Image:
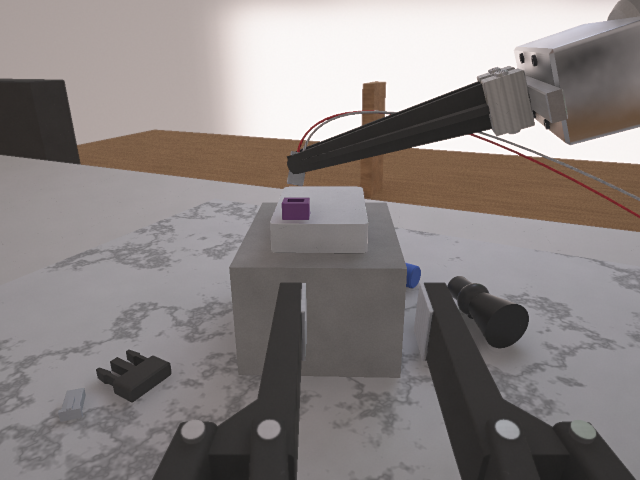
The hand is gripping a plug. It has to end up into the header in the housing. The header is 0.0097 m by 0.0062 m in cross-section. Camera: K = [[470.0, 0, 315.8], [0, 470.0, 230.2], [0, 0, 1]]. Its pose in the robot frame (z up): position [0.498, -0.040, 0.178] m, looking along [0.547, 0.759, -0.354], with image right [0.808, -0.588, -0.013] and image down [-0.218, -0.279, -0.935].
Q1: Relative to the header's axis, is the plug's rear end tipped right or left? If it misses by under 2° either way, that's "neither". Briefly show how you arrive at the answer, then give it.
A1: Tip at (294, 184)
10 mm back along its center line: (297, 167)
If it were straight, that would be at (294, 167)
The difference has a component of 3.7 px right
At about 1.78 px/mm, that's 3.7 / 1.78 = 2.1 mm
Its rear end leans asin(2.1 / 10) = 12° that way, so its tip points left
Final answer: right
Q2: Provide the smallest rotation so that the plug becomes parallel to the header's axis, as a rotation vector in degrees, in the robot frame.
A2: [10, -21, 0]
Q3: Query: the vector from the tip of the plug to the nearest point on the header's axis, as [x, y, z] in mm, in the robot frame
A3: [2.2, 2.5, 0.0]
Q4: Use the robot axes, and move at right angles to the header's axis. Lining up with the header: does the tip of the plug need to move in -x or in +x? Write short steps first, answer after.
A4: Move right ≈ 0.4 mm, along [0.84, -0.55, 0.00]
Move away from the camera ≈ 3.3 mm, along [0.55, 0.84, 0.00]
x: 0.4 × 0.84 + 3.3 × 0.55 = 2.2 mm
Final answer: +x
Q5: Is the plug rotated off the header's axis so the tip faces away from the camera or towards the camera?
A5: towards
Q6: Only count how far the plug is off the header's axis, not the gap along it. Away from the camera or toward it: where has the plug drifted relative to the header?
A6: Toward it
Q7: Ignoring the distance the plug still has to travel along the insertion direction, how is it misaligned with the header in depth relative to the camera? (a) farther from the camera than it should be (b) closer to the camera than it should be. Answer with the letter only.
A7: b
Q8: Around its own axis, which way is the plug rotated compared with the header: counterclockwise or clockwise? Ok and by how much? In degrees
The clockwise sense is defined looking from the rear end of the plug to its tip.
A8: Unclear from this view: somewhere between 5° counterclockwise and 35° counterclockwise. I'd look again from closer, or from another side.
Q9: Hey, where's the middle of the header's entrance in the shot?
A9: (295, 200)
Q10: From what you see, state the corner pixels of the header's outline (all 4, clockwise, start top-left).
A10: (288, 198), (304, 198), (303, 201), (287, 201)
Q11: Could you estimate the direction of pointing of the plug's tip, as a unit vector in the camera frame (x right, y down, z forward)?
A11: [-0.18, 0.98, 0.01]
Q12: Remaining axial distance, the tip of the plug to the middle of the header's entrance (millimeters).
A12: 10.2 mm
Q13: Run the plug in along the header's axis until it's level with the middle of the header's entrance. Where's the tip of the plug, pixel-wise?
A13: (295, 202)
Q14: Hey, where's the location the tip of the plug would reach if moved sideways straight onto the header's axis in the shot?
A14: (295, 183)
